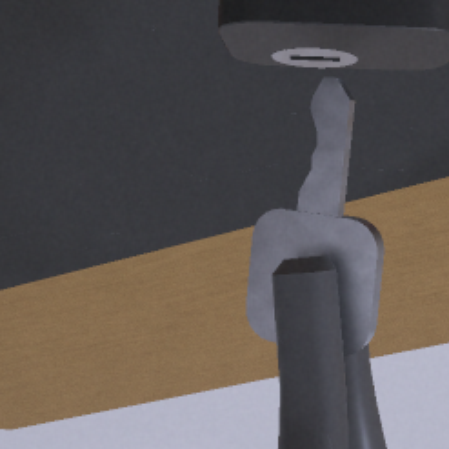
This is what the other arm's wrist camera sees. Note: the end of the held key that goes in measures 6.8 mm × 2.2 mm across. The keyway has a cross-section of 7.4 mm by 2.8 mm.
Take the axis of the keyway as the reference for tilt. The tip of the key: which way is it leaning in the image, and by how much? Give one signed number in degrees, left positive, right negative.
-5°
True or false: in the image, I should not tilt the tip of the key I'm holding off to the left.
False
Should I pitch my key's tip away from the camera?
Yes.
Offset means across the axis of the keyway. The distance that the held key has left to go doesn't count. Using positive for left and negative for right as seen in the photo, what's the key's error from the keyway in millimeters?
-2.8 mm
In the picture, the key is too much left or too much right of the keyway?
Too much right
